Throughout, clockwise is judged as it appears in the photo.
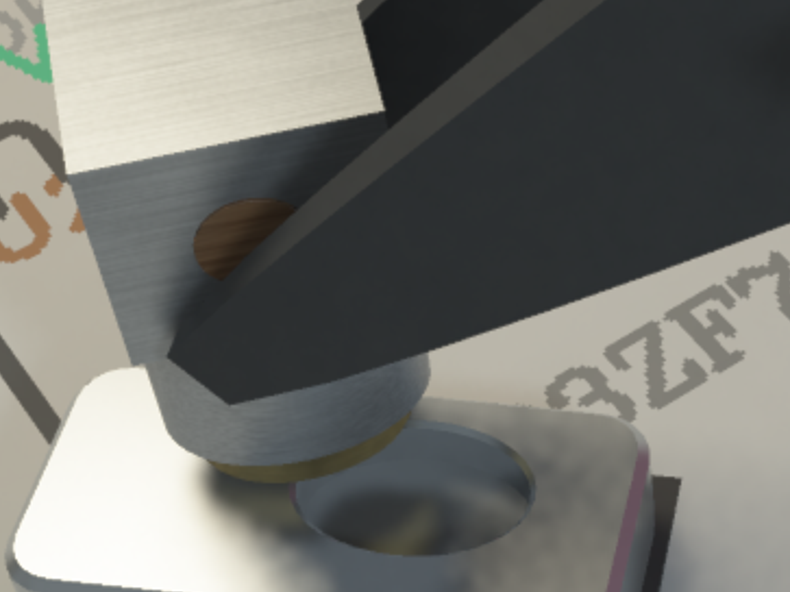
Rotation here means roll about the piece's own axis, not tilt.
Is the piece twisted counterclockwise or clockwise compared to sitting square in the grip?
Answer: Counterclockwise

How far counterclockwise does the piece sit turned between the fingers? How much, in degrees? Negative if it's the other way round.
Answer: 24
